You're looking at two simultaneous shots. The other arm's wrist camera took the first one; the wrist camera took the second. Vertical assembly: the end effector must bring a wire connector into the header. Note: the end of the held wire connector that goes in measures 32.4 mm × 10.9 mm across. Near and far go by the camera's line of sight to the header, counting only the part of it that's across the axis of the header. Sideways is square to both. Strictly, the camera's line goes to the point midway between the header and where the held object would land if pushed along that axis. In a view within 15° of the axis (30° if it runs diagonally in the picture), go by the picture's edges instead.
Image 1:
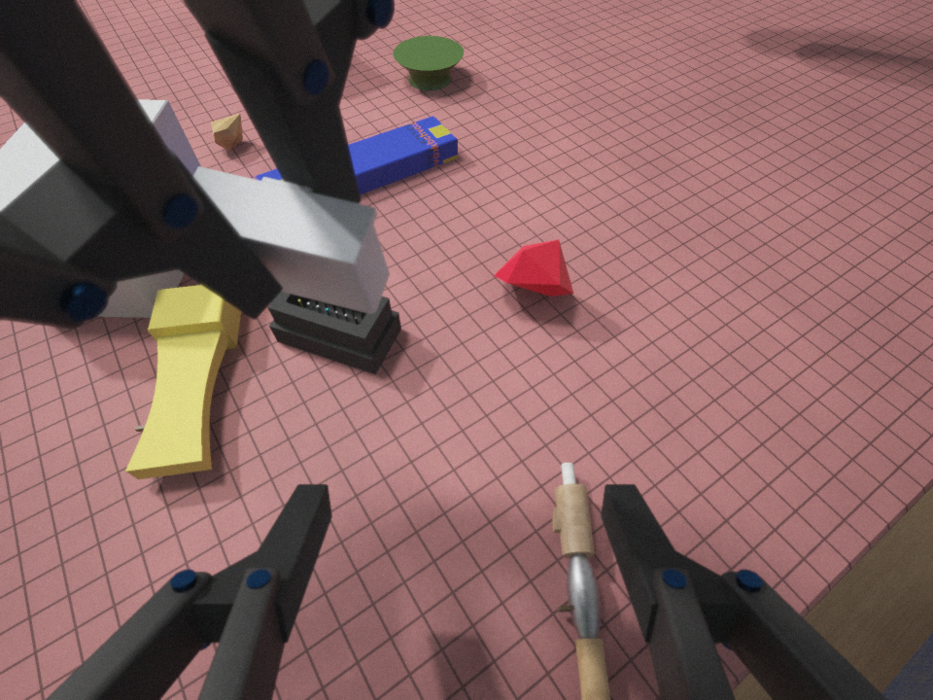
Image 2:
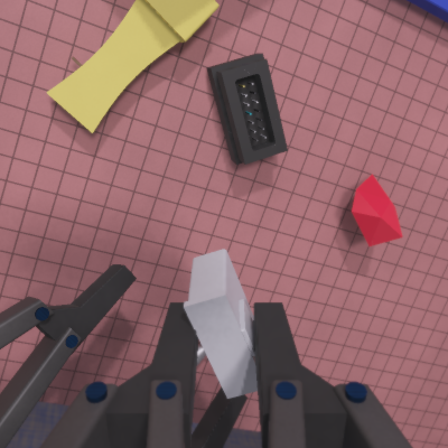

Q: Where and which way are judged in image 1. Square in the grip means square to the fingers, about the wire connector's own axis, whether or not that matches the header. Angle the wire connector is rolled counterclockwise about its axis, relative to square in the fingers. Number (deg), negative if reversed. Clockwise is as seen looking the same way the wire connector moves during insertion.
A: +19
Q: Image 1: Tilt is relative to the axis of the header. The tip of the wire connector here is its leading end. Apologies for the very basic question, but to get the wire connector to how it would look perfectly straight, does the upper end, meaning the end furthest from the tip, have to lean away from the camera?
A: Yes
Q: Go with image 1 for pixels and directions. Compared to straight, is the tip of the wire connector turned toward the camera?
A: No
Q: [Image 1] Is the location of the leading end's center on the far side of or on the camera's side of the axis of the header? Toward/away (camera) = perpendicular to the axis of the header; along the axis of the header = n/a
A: camera's side
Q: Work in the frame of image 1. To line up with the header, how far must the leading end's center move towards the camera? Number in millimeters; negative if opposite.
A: -56.2
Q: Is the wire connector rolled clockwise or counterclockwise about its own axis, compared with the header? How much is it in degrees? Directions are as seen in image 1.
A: counterclockwise, 5 deg
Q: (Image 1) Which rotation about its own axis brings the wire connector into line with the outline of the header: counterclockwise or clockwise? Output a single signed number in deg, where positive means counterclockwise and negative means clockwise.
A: -5
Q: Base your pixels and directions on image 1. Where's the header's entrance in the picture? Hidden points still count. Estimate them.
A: (328, 302)
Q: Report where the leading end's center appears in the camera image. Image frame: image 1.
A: (313, 275)
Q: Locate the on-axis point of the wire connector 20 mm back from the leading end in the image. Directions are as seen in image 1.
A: (280, 224)
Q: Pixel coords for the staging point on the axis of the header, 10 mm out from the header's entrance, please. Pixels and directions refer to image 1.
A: (322, 285)
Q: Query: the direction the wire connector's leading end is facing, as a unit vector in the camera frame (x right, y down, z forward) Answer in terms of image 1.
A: [0.01, 0.32, 0.95]
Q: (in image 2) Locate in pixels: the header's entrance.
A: (255, 113)
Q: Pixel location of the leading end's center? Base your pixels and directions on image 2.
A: (226, 294)
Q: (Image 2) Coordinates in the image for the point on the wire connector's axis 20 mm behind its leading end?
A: (226, 340)
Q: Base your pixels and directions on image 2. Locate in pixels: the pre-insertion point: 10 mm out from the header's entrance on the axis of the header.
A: (262, 115)
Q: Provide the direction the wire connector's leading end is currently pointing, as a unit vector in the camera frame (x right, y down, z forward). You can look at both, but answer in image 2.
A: [0.00, -0.39, 0.92]
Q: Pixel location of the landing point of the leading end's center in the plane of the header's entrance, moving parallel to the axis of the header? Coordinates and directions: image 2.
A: (191, 218)
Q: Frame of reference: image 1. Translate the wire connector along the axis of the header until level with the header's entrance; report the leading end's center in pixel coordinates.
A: (366, 422)
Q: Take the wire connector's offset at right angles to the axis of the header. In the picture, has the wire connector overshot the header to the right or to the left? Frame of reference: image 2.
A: It has overshot to the left.
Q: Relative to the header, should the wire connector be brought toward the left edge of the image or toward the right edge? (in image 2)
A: It should be brought toward the right edge.
